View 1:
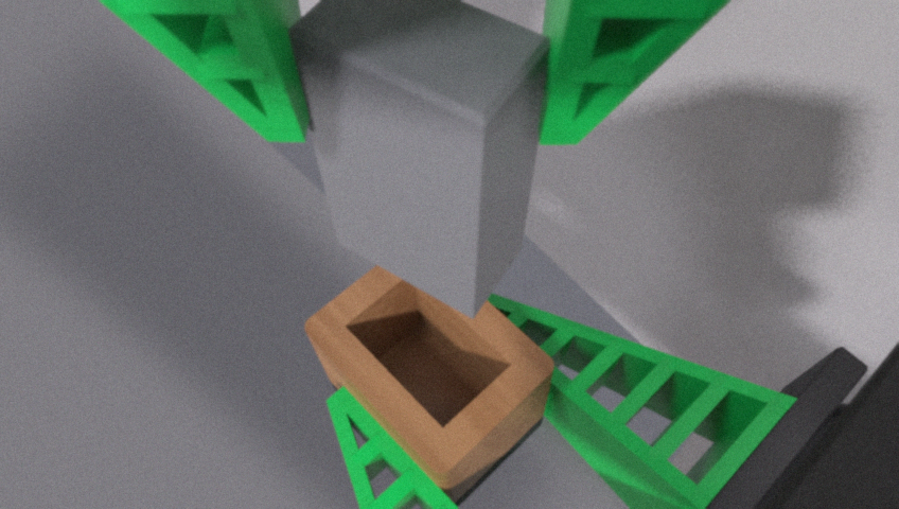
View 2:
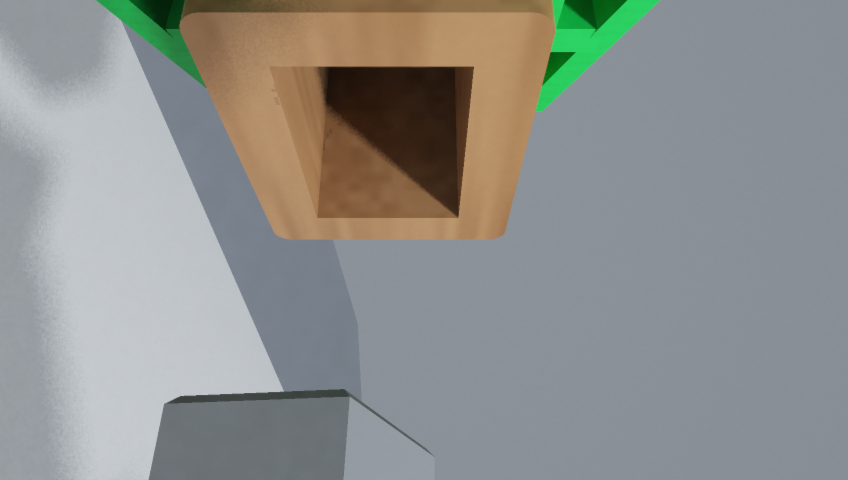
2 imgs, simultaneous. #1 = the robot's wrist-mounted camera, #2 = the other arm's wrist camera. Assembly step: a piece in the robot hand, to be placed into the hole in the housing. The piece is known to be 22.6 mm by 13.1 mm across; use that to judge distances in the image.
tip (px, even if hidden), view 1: [429, 248]
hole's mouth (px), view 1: [426, 344]
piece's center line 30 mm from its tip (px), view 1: [422, 98]
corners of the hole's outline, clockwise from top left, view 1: [344, 326], [411, 271], [511, 364], [442, 428]
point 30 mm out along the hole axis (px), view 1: [410, 250]
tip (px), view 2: [321, 426]
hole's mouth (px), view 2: [381, 156]
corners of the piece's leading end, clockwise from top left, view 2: [180, 395], [344, 389], [425, 448], [306, 450]
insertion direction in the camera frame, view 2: [0.00, -0.90, 0.43]
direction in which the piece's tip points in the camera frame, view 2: [0.02, -0.89, 0.46]
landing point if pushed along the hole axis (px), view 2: [338, 163]
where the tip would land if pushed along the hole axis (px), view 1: [439, 324]
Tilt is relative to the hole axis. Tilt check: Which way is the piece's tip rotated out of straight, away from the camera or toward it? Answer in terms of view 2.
The tip is rotated 2° away from the camera.
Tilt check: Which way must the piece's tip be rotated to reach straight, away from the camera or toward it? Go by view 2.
The tip must be rotated 2° toward the camera.
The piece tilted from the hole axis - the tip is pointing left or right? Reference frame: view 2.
right
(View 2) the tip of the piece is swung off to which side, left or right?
right
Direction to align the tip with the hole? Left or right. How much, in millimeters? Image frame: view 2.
right, 4.0 mm
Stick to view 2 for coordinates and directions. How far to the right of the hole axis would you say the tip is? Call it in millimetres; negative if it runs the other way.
-4.0
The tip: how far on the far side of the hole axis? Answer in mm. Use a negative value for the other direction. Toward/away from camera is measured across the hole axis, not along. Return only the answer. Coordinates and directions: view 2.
+1.8
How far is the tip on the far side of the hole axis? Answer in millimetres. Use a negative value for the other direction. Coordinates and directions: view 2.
+1.8
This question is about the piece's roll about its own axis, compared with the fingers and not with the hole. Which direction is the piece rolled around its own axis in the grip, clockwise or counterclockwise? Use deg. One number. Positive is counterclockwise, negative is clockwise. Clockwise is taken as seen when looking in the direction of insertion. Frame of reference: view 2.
-32
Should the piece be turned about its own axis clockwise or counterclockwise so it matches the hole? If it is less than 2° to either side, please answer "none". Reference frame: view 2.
clockwise
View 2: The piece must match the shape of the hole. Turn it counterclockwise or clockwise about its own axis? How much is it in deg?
clockwise, 14°
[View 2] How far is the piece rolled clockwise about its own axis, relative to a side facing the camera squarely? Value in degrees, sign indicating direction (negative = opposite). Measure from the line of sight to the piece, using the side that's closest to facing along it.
-23
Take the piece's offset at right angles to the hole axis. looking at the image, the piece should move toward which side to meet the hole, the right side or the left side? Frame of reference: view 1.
the left side
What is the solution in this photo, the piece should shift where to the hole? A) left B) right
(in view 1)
A
